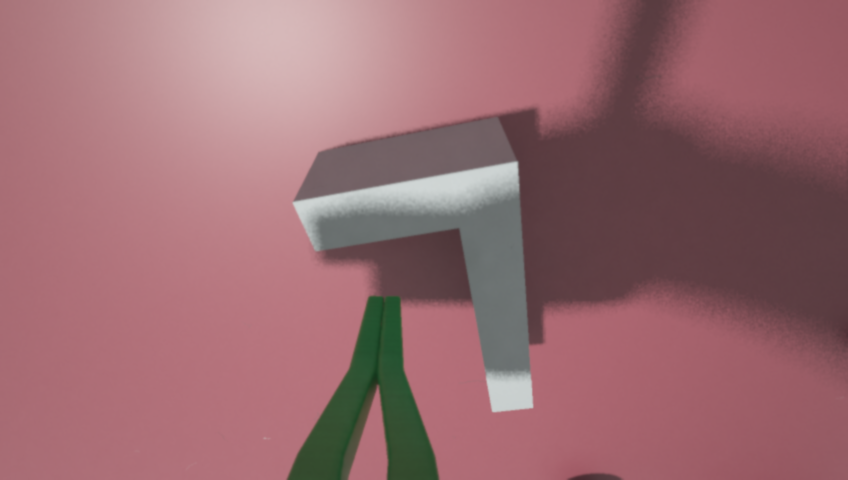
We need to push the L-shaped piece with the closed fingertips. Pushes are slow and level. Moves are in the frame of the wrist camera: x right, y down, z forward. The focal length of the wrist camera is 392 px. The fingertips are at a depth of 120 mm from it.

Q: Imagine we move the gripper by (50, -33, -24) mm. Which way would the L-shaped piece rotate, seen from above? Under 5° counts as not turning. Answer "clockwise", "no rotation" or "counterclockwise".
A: clockwise
